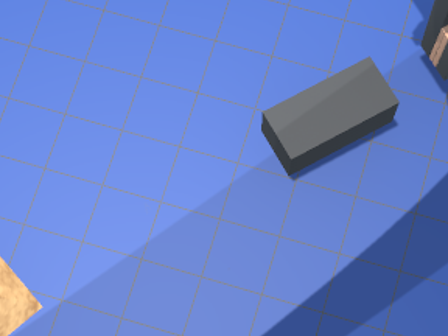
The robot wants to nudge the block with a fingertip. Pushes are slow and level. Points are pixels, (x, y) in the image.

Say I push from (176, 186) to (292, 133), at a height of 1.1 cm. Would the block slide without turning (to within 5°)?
Yes.
